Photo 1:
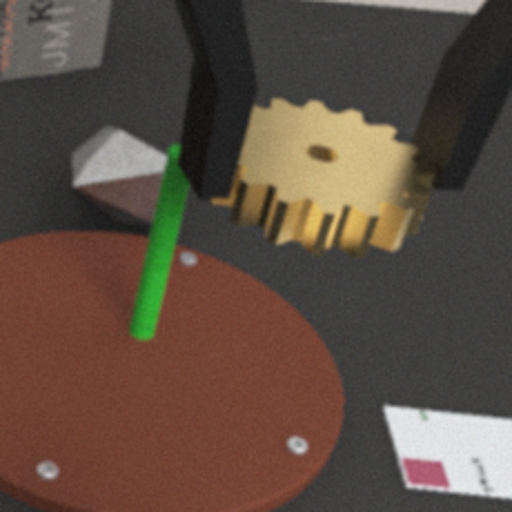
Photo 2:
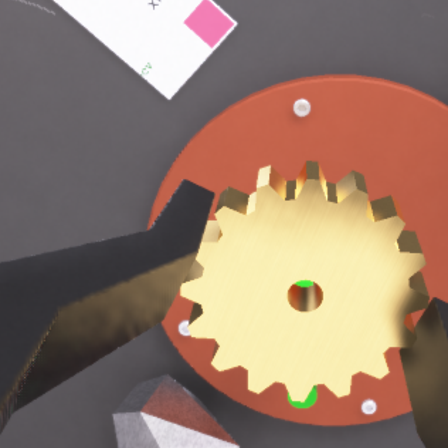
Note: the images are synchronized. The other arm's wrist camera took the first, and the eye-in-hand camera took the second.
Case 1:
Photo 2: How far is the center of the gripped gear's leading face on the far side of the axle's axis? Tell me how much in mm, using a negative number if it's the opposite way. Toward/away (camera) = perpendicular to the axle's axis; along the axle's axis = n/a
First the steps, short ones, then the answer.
Photo 2: leading end at (305, 271), axle at (302, 396)
Photo 1: leading end at (309, 193), axle at (182, 152)
Let g be the gap along the axis, d the offset away from photo 2's camera, and s the offset to the right in photo 2
s ≈ 0.8 mm
In photo 2 it looks -26.1 mm out along the axis: 0.6 g + 0.8 d = -26.1
In photo 1 it looks -3.5 mm out along the axis: 0.88 g + 0.29 d - 0.39 s = -3.5
Solving: g = 9.5 mm, d = -39.7 mm
=> -39.7
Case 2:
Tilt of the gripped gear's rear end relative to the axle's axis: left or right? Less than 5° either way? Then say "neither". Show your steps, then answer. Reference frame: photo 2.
Leading end at (305, 271)
10 mm back along its center line: (305, 293)
If it were straight, that would be at (305, 293)
The difference has a component of 0.0 px left
At about 4.8 px/mm, that's 0.0 / 4.8 = 0.0 mm
Its rear end leans asin(0.0 / 10) = 0° that way
=> neither
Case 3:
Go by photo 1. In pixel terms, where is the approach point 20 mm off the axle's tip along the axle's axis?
(198, 81)
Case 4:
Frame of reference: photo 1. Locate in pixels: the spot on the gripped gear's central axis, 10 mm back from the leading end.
(321, 157)
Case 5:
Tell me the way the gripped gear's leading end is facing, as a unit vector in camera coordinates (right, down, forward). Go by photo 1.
[-0.10, 0.75, 0.65]
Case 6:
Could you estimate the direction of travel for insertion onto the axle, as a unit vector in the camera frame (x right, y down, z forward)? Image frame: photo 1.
[-0.10, 0.75, 0.65]
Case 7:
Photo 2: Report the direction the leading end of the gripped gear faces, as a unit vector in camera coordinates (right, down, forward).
[-0.01, -0.31, 0.95]
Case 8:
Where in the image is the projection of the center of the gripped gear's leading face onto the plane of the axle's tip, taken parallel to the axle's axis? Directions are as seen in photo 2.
(304, 252)
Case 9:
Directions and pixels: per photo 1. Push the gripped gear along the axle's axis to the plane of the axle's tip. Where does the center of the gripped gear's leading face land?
(299, 226)
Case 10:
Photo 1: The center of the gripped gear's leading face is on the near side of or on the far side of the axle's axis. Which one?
Near side
